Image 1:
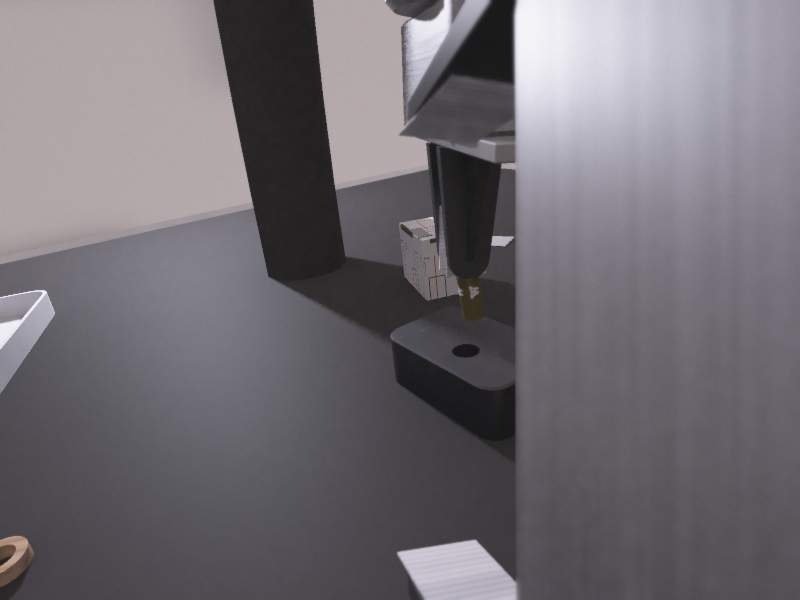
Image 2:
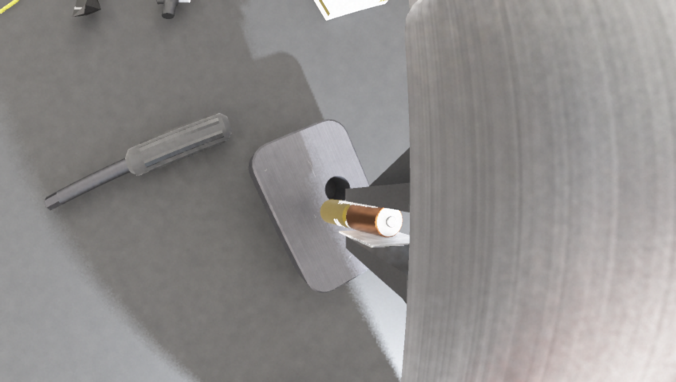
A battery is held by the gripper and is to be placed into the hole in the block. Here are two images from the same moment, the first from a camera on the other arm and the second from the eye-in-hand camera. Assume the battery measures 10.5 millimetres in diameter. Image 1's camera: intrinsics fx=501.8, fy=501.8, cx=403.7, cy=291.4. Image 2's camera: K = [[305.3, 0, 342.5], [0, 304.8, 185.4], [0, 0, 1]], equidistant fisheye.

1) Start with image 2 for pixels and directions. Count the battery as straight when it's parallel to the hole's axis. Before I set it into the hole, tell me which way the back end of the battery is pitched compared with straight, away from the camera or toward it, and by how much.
Away from the camera by 5.5°
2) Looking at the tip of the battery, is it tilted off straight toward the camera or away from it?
Toward
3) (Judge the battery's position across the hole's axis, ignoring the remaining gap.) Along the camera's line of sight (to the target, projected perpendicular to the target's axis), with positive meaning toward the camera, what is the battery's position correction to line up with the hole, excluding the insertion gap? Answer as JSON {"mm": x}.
{"mm": -7}
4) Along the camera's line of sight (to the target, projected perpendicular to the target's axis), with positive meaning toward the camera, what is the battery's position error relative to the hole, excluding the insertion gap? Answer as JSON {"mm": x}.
{"mm": 7}
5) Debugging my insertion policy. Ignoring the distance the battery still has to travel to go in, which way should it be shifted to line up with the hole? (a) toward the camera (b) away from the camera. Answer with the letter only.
b
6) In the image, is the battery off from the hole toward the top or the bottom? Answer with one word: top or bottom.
bottom
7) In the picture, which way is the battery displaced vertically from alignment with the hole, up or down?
Down
